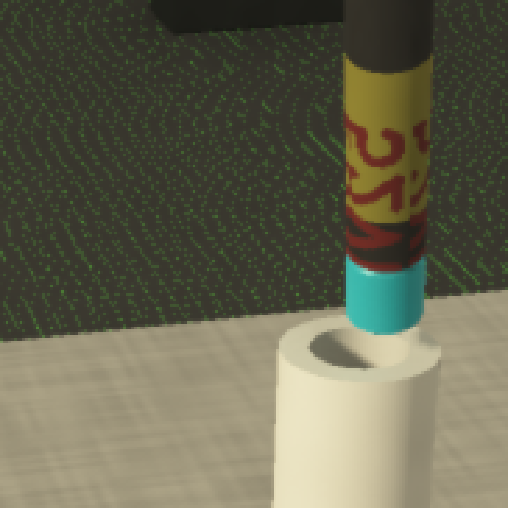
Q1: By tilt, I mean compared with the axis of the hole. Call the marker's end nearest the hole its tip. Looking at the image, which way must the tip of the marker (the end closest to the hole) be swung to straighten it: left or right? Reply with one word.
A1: left
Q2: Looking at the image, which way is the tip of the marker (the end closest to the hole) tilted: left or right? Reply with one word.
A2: right
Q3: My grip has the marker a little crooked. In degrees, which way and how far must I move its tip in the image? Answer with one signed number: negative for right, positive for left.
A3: 2.1°
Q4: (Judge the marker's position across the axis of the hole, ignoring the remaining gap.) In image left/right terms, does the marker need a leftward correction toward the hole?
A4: Yes
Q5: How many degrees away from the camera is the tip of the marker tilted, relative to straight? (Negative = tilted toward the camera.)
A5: 16.7°
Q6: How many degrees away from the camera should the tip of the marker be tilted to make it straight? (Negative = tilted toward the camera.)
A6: -16.7°
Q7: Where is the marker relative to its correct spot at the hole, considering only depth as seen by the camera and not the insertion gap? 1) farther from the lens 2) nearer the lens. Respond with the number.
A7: 2
